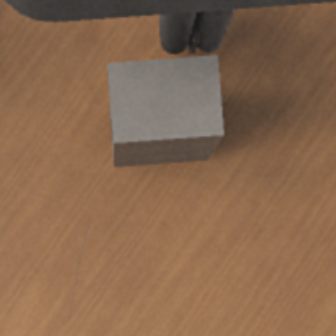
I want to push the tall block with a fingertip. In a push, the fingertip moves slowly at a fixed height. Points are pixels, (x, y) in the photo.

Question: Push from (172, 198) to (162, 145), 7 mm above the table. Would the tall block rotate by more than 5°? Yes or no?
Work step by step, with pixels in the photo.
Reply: In the photo, it goes mostly up.
The center of mass is at (161, 115). Projected to the push's height, it's at (159, 127).
The push's line passes through the center of mass.
Pushing up, through the center of mass, slides it with almost no turn.
Answer: No
